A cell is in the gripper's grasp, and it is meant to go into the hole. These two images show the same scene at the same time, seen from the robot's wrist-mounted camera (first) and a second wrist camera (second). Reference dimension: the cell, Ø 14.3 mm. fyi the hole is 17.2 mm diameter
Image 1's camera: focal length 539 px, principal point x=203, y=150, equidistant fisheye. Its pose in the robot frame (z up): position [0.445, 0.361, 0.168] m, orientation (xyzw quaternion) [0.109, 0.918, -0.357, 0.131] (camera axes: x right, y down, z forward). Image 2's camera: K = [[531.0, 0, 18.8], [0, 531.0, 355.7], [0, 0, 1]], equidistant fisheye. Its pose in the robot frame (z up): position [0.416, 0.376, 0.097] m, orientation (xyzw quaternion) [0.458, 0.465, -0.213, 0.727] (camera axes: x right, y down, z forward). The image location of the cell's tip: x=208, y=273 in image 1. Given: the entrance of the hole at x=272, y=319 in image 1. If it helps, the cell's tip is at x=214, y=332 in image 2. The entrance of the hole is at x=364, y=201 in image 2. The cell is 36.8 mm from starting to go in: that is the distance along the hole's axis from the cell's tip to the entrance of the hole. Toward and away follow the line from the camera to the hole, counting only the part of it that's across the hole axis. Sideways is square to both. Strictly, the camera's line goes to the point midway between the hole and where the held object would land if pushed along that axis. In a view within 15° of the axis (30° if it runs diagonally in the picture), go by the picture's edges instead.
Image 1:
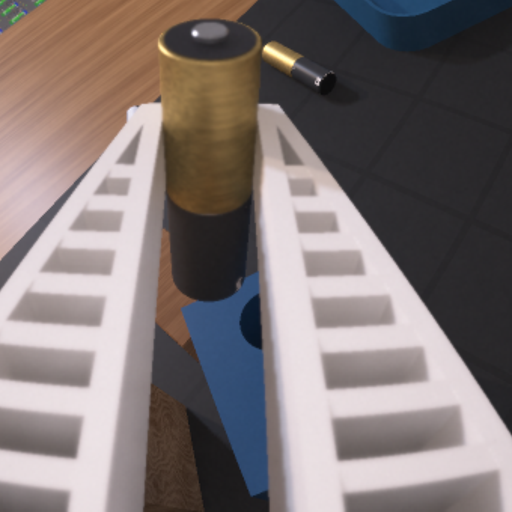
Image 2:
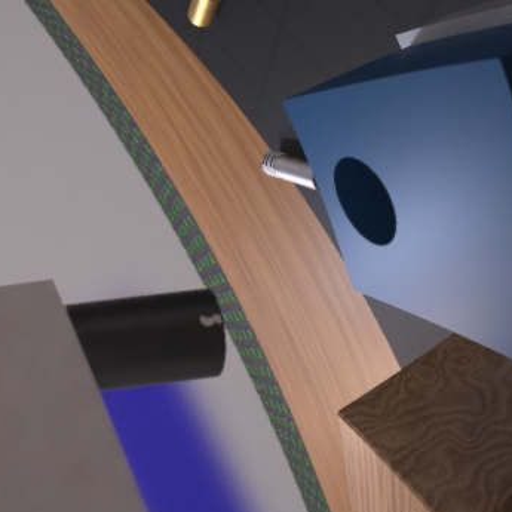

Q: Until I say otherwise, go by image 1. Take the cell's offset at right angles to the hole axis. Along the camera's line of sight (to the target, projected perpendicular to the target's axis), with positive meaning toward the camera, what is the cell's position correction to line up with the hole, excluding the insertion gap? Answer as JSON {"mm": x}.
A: {"mm": -1.9}

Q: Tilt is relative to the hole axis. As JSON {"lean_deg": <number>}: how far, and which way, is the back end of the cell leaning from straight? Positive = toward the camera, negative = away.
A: {"lean_deg": -2}

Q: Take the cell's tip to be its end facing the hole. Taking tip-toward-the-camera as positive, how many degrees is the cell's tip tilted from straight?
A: 2 degrees

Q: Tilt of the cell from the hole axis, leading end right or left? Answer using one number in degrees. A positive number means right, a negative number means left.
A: -21

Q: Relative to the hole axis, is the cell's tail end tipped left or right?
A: Right
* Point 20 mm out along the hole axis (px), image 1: x=253, y=285
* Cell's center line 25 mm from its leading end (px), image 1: x=209, y=176
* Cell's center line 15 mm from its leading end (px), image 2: x=123, y=343
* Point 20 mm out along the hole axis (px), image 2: x=278, y=249
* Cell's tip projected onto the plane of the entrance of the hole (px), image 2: x=383, y=235
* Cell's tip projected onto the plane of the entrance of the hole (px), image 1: x=254, y=338
